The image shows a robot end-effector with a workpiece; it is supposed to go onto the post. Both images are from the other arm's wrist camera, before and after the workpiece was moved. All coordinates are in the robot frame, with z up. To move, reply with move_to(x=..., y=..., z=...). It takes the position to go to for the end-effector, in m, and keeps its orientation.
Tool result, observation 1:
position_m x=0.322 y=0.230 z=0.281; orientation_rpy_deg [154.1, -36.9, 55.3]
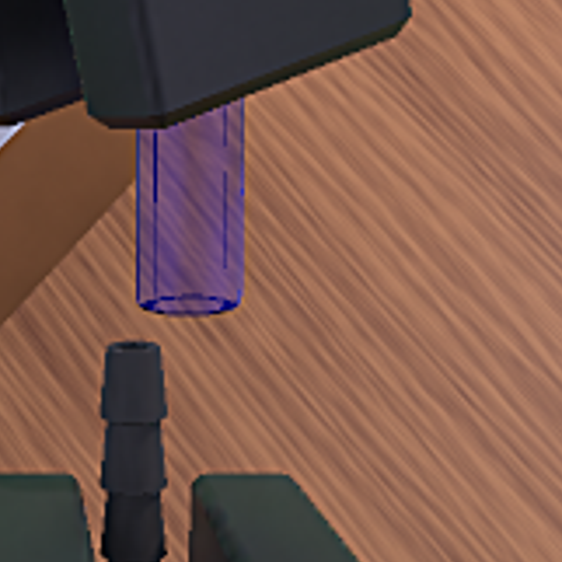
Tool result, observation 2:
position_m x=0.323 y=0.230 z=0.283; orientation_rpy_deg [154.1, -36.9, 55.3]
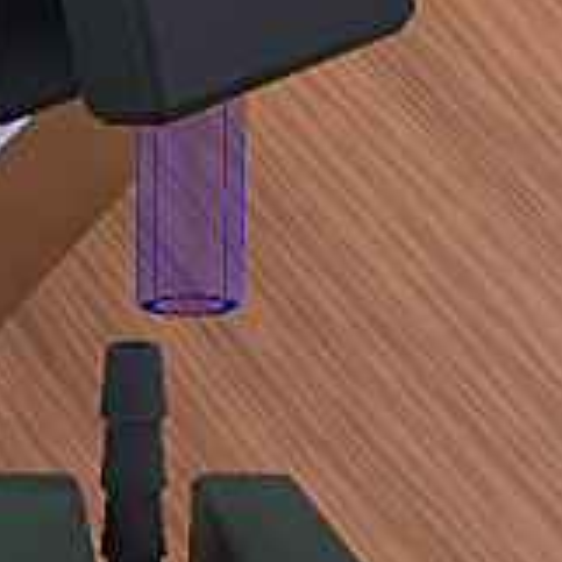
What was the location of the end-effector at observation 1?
x=0.322 y=0.230 z=0.281
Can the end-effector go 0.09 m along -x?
move_to(x=0.233, y=0.230, z=0.283)
